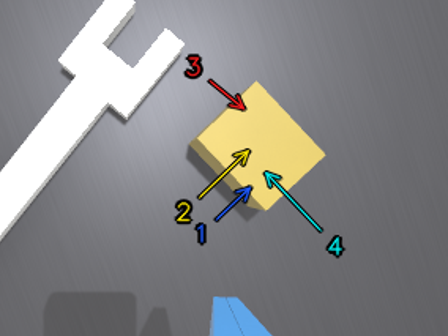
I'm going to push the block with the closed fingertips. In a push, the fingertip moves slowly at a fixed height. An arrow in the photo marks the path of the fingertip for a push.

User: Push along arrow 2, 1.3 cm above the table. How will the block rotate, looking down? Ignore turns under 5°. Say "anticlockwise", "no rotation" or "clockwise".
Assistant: no rotation
